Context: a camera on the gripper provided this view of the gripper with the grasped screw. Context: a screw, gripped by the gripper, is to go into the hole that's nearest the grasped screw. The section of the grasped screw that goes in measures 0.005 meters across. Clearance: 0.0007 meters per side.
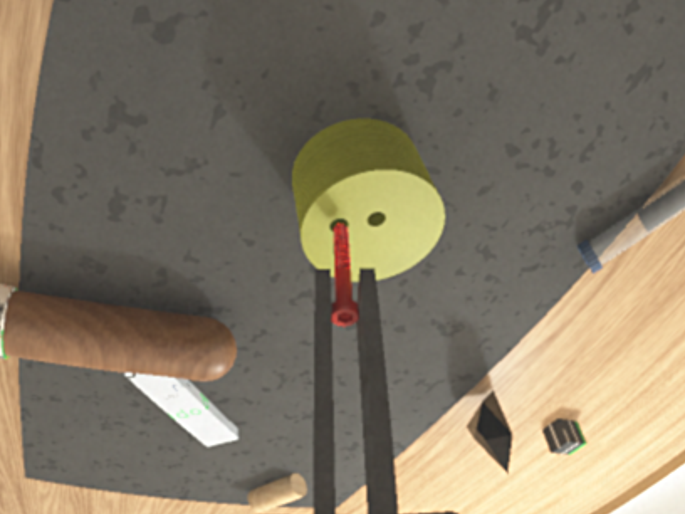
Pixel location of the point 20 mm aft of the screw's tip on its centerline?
[342, 273]
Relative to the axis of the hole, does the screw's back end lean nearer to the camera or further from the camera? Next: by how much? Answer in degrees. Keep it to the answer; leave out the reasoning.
5° nearer
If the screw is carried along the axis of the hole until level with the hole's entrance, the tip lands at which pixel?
[339, 223]
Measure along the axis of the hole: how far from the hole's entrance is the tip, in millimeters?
3.1 mm
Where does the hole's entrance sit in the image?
[339, 225]
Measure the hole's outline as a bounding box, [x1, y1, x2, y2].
[329, 218, 348, 233]
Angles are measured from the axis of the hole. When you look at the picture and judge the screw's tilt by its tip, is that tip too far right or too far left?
The tip is too far right.
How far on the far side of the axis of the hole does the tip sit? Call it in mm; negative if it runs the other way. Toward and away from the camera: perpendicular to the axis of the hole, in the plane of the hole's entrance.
-1.0
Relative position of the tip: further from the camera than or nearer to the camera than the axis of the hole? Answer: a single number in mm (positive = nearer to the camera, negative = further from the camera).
1.0
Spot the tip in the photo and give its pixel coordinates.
[340, 229]
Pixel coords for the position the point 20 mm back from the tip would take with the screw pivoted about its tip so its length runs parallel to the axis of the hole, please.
[352, 275]
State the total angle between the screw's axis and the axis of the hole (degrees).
8
